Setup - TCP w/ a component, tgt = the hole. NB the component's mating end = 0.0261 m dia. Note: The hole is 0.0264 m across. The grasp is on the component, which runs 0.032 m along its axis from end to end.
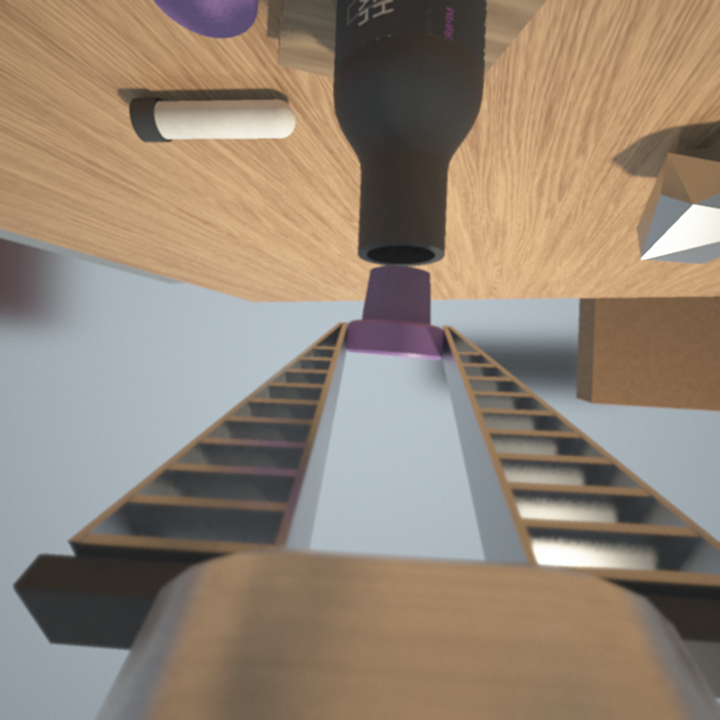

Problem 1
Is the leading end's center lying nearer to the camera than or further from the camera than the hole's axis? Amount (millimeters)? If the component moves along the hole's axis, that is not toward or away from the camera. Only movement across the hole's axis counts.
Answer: 0.0 mm
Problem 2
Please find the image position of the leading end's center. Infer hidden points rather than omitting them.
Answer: (400, 273)
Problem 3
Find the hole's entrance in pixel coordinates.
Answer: (400, 255)
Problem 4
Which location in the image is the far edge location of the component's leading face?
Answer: (399, 279)
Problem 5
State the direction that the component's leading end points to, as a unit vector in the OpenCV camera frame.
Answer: [0.08, -1.00, -0.01]
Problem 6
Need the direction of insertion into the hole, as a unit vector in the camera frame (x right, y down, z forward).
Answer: [0.04, -1.00, 0.01]
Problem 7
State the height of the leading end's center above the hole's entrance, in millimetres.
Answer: 6.6
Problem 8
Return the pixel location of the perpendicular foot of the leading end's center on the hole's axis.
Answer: (399, 273)
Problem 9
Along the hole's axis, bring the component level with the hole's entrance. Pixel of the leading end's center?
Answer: (400, 255)
